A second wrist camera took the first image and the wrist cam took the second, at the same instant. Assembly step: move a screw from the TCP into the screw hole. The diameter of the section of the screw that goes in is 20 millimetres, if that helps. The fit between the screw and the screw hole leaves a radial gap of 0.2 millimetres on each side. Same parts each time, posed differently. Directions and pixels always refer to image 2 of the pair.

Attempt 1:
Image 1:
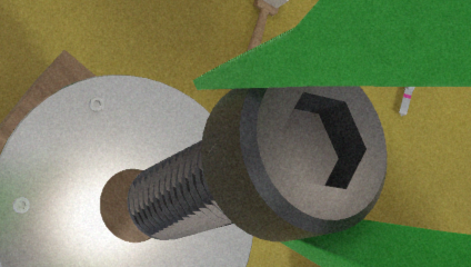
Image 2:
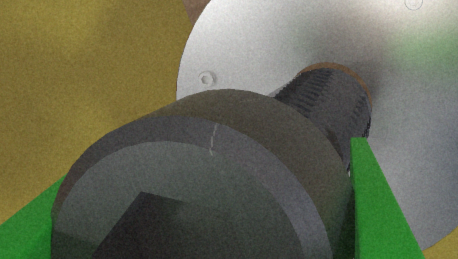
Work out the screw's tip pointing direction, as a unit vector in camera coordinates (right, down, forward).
[0.21, -0.08, 0.98]

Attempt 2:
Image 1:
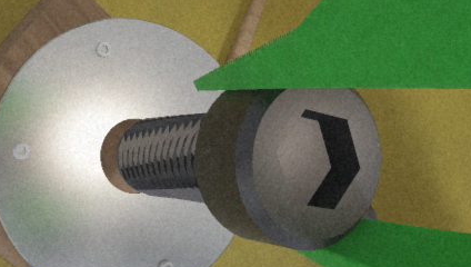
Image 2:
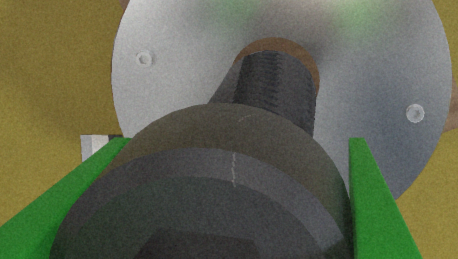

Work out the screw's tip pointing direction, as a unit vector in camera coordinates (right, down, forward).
[0.00, -0.18, 0.98]
